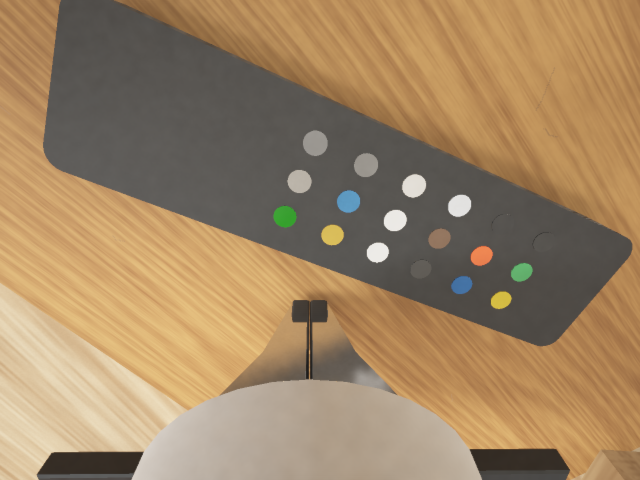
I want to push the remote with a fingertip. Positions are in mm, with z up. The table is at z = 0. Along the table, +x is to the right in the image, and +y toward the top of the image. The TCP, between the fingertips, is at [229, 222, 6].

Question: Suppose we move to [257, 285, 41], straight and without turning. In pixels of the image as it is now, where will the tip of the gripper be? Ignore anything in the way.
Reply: [424, 190]

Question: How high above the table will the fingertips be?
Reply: 41 mm

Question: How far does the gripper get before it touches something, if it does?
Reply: About 21 mm
